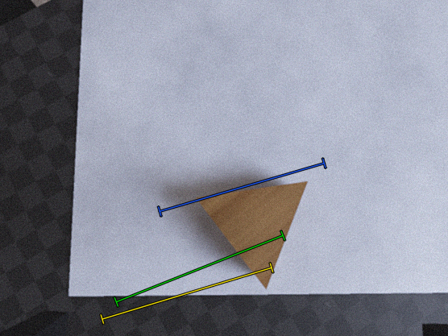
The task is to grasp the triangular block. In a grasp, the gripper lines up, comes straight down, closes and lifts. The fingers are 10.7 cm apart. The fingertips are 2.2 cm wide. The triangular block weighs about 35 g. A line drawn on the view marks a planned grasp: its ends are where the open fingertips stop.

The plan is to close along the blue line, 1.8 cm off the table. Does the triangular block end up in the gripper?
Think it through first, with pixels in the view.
Open fingertips: (159, 211) and (324, 163)
Way in: clear.
The fingers overlap it by 1.5 cm from their tips.
Width at the pads: 6.4 cm
Once gripped, the pads press on it head-on.
Weight: about 35 g
Center of mass: (252, 221), 1.7 cm horizontally from the middle of where it's gripped
The pads can hold that.
Answer: Yes
